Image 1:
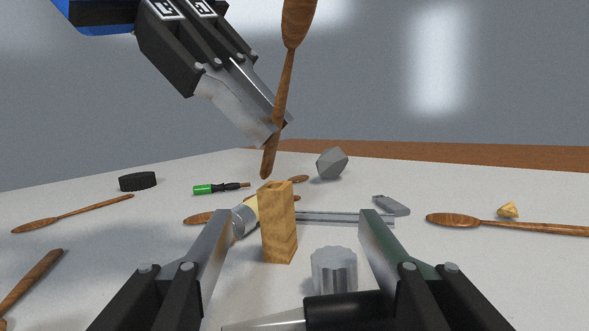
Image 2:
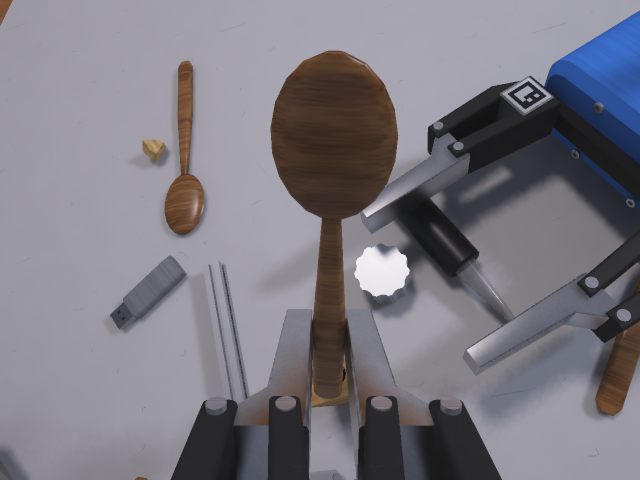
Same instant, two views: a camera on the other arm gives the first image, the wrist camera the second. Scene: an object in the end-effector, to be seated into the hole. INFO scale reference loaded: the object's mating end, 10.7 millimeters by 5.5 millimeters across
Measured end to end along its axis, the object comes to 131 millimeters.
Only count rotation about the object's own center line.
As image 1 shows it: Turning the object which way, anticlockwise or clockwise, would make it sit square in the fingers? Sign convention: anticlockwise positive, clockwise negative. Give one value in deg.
7
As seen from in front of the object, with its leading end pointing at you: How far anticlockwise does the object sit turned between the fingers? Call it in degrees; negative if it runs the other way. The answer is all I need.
7
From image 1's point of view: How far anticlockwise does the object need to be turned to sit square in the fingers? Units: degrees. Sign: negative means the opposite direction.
7
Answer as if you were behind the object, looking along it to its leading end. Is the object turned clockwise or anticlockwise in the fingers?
Clockwise
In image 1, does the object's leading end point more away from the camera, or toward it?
Away
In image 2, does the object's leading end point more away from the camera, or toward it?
Away
